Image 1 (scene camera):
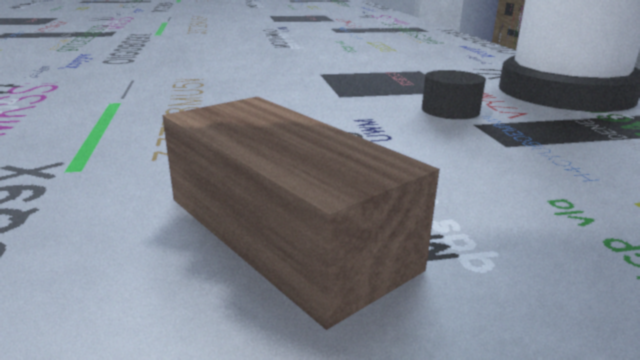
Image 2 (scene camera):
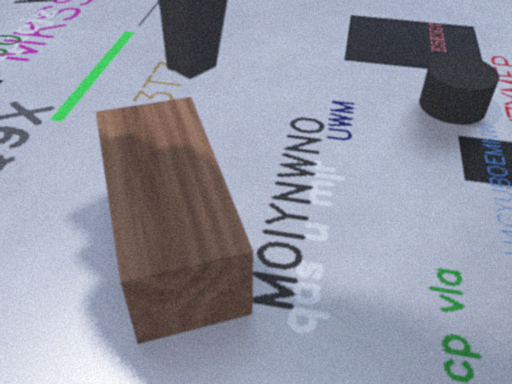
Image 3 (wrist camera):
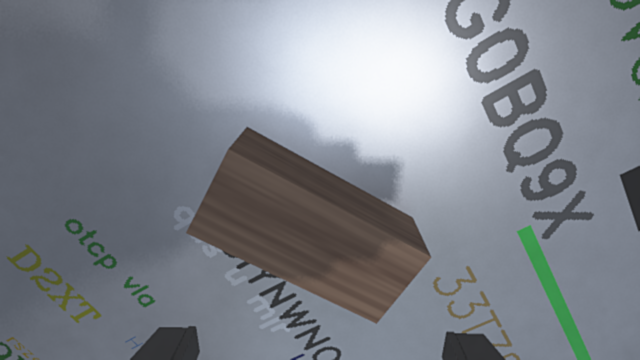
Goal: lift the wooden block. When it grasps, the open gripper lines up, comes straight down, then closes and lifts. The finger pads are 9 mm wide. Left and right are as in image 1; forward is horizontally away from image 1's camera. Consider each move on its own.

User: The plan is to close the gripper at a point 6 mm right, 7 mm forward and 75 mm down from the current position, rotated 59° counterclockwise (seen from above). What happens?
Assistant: It's held firmly, and lifts cleanly.

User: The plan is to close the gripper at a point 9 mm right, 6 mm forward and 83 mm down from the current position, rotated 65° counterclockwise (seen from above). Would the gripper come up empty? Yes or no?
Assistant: No

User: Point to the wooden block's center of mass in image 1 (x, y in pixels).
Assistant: [284, 187]

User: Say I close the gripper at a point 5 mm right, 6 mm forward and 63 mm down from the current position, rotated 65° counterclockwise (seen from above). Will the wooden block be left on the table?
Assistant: No

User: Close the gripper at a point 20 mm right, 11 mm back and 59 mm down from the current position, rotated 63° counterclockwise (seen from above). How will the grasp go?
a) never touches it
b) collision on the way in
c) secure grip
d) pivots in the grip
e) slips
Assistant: c

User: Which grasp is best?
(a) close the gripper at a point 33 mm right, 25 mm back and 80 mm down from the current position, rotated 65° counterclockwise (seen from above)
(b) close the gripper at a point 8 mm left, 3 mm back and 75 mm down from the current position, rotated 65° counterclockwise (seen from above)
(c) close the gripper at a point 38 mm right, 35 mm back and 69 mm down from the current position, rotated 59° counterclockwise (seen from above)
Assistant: (a)

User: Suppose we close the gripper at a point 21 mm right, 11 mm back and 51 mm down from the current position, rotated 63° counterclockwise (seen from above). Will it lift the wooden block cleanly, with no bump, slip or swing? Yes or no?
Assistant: No

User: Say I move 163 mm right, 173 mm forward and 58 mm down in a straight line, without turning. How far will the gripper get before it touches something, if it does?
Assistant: All the way

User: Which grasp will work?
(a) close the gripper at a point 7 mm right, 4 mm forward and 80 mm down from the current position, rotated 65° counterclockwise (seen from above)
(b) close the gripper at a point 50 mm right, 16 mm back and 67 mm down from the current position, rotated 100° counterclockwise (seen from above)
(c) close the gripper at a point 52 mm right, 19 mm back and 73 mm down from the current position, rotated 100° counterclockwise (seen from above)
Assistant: (a)

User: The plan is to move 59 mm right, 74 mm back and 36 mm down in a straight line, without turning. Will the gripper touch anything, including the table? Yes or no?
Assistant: No
